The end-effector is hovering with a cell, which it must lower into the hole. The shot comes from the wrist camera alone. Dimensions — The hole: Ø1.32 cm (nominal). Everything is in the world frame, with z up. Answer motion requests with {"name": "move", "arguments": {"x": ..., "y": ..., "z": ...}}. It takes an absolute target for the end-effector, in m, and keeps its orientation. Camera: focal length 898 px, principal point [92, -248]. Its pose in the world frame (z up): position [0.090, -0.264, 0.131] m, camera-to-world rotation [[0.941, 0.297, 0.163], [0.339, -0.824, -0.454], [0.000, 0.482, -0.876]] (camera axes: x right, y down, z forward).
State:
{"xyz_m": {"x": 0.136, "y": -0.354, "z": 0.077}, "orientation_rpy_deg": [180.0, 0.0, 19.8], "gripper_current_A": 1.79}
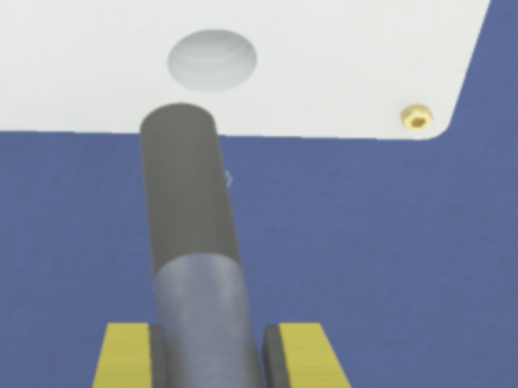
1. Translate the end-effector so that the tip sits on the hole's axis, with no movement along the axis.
{"name": "move", "arguments": {"x": 0.141, "y": -0.351, "z": 0.077}}
